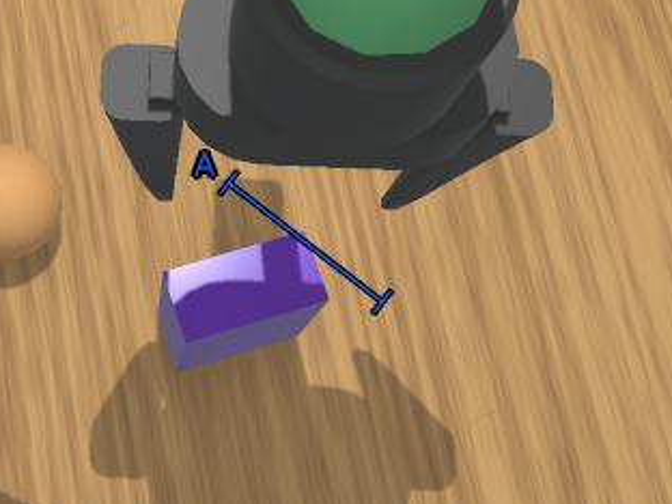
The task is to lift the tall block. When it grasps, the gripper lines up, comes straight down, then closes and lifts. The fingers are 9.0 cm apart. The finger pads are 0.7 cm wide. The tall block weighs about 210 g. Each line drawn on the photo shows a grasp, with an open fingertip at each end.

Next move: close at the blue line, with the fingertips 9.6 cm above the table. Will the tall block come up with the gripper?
No.
